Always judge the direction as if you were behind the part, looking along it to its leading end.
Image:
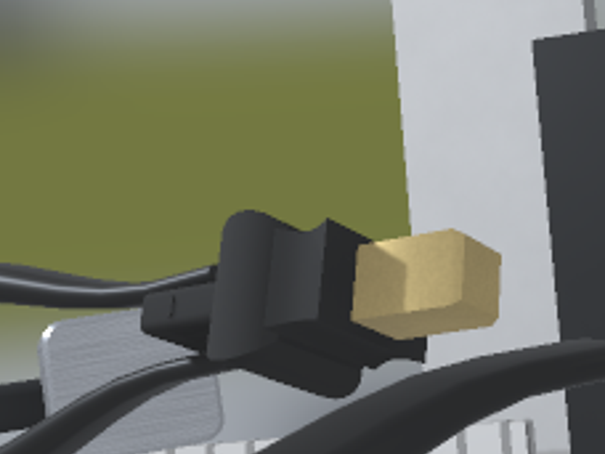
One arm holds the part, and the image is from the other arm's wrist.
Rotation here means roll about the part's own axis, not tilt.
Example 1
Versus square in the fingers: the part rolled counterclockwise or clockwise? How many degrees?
18 degrees counterclockwise
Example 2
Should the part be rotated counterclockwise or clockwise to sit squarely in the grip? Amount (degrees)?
18 degrees clockwise
